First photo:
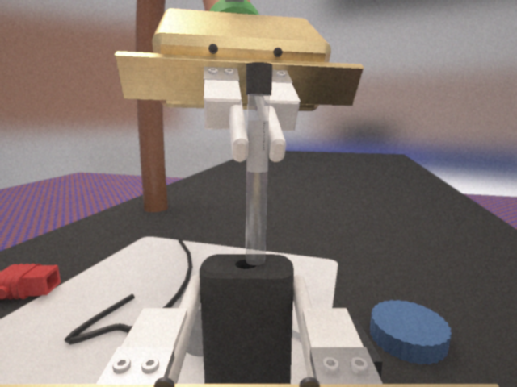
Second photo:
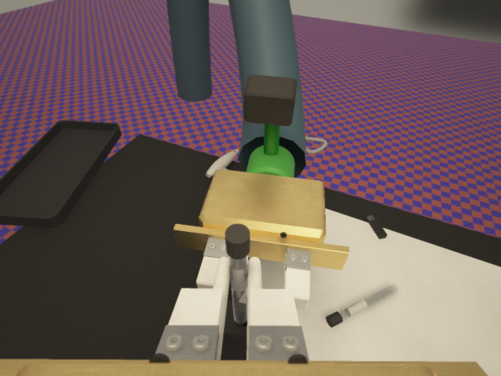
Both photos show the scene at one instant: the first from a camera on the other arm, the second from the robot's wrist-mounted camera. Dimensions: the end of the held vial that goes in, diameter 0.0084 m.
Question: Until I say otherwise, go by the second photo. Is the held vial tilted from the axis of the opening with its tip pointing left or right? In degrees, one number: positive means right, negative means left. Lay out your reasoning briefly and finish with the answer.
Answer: Tip at (240, 317)
50 mm back along its center line: (239, 272)
If it were straight, that would be at (241, 270)
The difference has a component of 2.5 px left
At about 2.13 px/mm, that's 2.5 / 2.13 = 1.2 mm
Its rear end leans asin(1.2 / 50) = 1° that way, so its tip points right
Answer: 1

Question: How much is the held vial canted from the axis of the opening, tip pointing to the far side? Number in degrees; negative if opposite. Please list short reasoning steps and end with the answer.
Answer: If it were straight, the held vial would be seen about 24° from end-on
It's seen about 23° from end-on
Its rear end leans 24 - 23 = 1° to the near side, so its tip points to the far side
Answer: 1

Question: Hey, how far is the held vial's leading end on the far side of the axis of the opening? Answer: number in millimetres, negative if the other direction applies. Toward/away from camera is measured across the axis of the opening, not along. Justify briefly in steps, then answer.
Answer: The second photo: tip at (240, 317), opening at (247, 318)
The first photo: tip at (255, 261), opening at (246, 264)
Let g be the gap along the axis, d the offset away from the second photo's camera, and s the offset to the right in the second photo
s ≈ -3.9 mm
In the second photo it looks 0.2 mm out along the axis: 0.4 g + 0.91 d + 0.02 s = 0.2
In the first photo it looks 1.0 mm out along the axis: 0.9 g - 0.44 d - 0.04 s = 1.0
Solving: g = 0.9 mm, d = -0.1 mm
Answer: -0.1
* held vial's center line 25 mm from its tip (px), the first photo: (256, 205)
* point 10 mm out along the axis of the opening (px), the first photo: (246, 242)
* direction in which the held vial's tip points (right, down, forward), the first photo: [-0.02, 0.98, 0.21]
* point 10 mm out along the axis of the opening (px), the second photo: (248, 310)
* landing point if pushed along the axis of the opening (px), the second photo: (240, 318)
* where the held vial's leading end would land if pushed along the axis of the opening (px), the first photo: (255, 263)
